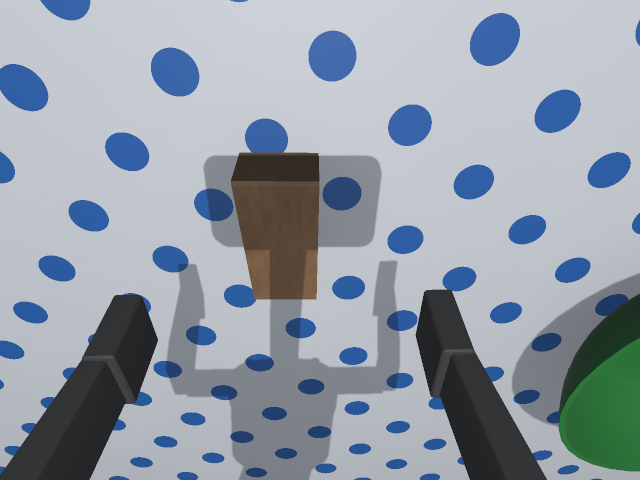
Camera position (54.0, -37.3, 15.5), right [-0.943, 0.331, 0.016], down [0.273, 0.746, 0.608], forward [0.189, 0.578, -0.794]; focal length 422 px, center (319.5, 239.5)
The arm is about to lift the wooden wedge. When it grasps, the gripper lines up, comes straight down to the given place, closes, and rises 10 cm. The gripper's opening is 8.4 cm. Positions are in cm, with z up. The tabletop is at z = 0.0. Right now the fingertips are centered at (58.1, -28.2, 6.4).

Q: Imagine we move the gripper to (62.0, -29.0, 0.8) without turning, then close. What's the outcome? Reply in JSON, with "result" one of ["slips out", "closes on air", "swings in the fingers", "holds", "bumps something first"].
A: {"result": "bumps something first"}
